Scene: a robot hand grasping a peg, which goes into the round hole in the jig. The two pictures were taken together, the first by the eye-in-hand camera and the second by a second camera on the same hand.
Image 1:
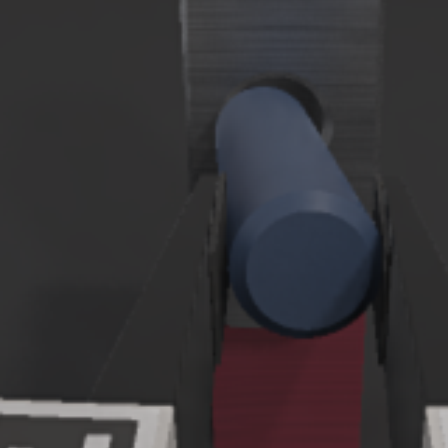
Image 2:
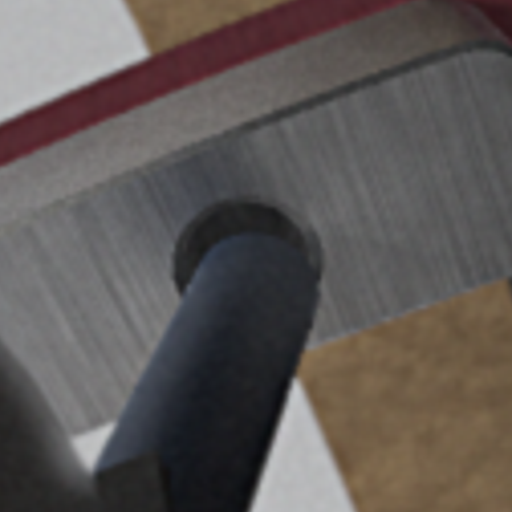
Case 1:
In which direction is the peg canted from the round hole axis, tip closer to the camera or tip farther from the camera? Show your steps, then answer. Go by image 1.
If it were straight, the peg would be seen about 26° from end-on
It's seen about 12° from end-on
Its back end leans 26 - 12 = 14° closer to the camera, so its tip points farther from the camera
Final answer: farther
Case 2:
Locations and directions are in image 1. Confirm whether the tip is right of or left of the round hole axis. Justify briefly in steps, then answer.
Tip at (262, 132), round hole at (276, 124)
Gap along the axis ≈ 2.2 mm
Pushed straight in, it lands at (262, 127)
Its miss has a component of 13.5 px left
Scale that way ≈ 4.9 px/mm
Offset = 13.5 / 4.9 = 2.8 mm
Final answer: left
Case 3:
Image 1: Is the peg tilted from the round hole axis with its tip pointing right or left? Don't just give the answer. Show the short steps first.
Tip at (262, 132)
50 mm back along its center line: (282, 193)
If it were straight, that would be at (251, 267)
The difference has a component of 26.2 px right
At about 6.35 px/mm, that's 26.2 / 6.35 = 4.1 mm
Its back end leans asin(4.1 / 50) = 5° that way, so its tip points left
Final answer: left
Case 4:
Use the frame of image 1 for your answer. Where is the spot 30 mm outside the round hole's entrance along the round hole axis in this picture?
(272, 196)
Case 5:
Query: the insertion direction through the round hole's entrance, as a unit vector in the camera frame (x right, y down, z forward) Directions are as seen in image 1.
[0.00, -0.44, 0.90]
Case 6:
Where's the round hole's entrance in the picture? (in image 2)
(248, 265)
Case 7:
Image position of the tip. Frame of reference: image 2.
(260, 284)
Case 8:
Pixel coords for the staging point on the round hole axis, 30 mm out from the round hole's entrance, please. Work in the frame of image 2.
(265, 361)
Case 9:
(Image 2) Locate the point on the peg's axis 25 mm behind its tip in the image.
(226, 364)
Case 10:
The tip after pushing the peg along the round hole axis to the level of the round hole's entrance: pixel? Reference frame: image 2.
(259, 278)
